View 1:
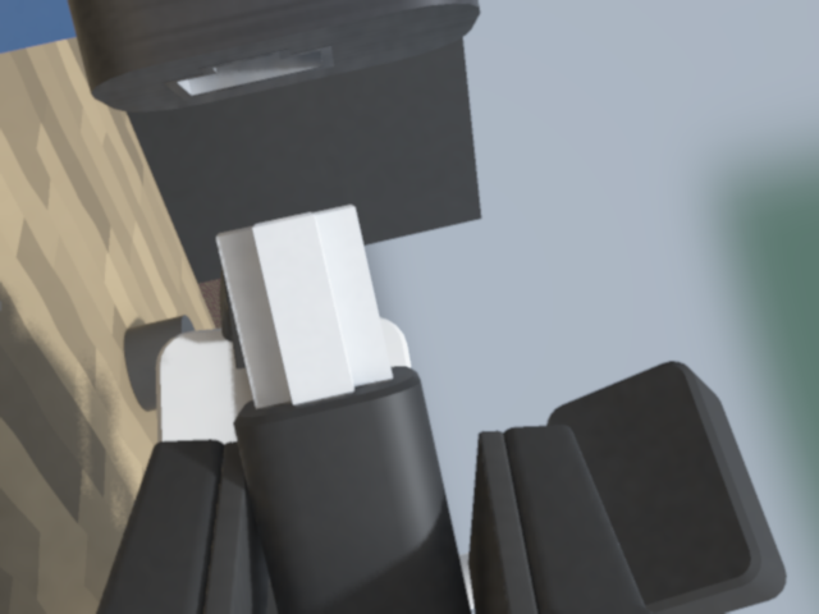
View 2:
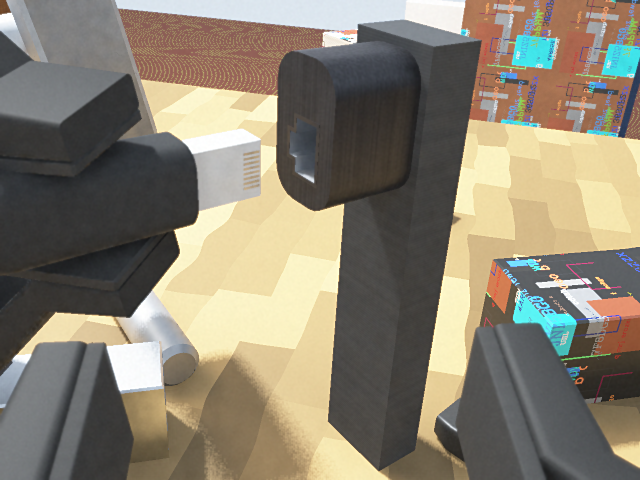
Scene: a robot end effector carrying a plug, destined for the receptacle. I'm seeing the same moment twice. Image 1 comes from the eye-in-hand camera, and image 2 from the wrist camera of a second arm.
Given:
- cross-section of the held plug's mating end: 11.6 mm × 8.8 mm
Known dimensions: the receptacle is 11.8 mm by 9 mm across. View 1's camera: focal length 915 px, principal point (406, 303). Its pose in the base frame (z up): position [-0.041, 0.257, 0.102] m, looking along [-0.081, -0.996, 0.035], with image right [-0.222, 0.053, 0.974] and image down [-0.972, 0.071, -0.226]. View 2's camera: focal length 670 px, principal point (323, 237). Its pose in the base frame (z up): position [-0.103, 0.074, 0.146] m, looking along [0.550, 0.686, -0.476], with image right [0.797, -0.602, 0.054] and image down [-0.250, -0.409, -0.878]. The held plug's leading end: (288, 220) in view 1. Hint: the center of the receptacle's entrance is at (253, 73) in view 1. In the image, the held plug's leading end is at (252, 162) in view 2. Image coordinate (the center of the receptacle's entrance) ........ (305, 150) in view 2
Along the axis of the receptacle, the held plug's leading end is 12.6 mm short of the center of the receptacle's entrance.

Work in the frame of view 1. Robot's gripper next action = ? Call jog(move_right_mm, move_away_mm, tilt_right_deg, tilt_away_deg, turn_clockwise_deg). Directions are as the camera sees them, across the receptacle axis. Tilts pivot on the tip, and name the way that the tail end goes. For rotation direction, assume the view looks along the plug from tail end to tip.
jog(0.0, 0.0, 1, 0, 0)
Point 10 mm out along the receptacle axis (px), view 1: (281, 189)
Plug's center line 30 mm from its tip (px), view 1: (364, 554)
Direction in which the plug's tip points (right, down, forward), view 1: [-0.21, -0.97, -0.07]
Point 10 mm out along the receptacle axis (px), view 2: (264, 159)
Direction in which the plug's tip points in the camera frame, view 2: [0.80, -0.25, 0.54]
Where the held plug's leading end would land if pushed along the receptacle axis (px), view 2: (305, 150)
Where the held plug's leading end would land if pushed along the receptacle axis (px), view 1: (253, 73)
